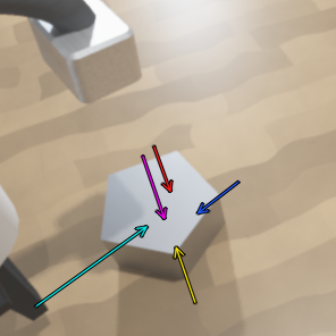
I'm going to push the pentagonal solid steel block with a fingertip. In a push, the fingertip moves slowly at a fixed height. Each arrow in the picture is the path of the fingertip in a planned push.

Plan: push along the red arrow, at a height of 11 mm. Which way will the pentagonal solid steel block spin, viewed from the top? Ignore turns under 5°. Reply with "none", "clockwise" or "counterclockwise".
clockwise
